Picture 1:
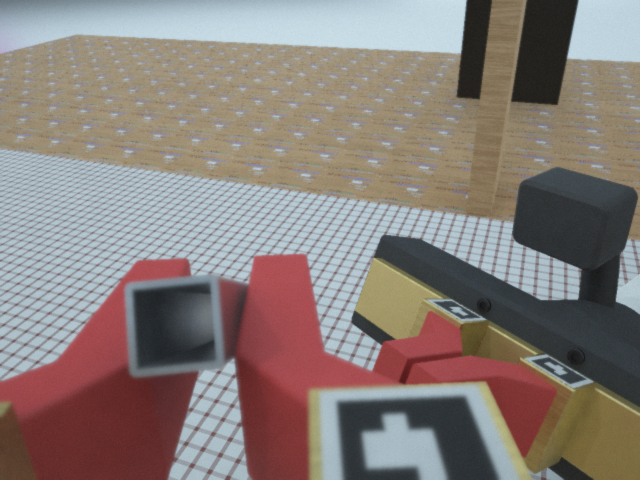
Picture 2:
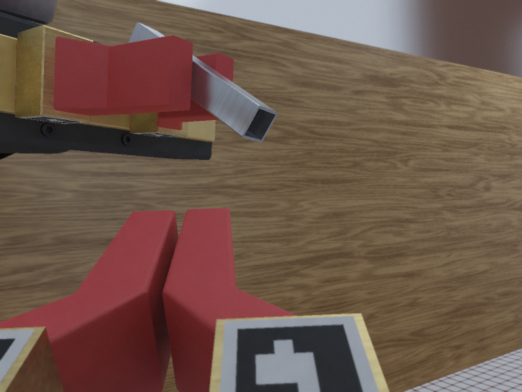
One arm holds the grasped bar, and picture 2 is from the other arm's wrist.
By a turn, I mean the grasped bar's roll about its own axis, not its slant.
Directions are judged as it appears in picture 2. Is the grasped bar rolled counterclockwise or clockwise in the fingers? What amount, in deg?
clockwise, 3°

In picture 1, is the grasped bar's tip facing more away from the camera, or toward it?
away

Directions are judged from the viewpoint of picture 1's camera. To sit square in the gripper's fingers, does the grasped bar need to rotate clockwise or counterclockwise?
clockwise
